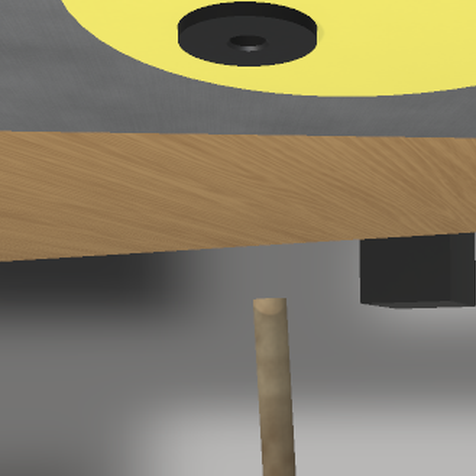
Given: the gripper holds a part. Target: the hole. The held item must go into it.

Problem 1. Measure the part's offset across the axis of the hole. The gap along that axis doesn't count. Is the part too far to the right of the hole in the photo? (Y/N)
Y
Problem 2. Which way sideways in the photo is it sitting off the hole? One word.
right
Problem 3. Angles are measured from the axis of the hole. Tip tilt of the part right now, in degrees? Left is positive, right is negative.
+2°
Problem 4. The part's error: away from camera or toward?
Toward the camera.
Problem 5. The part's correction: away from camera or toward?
Away from the camera.
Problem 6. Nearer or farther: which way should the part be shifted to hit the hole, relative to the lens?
Farther
